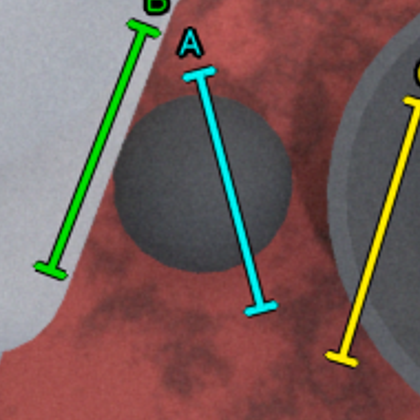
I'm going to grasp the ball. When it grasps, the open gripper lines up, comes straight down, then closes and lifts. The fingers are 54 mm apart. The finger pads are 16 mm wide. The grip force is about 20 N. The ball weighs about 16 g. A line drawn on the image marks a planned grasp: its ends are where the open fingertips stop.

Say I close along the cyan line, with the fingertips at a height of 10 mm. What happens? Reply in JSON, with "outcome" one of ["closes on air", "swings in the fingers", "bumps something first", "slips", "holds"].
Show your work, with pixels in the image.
Open fingertips: (199, 73) and (261, 308)
Way in: clear.
The fingers overlap it by 27 mm from their tips.
Width at the pads: 36 mm
Once gripped, the pads press on it head-on.
Weight: about 16 g
Center of mass: (203, 183), 5 mm horizontally from the middle of where it's gripped
The pads can hold that.
Answer: {"outcome": "holds"}
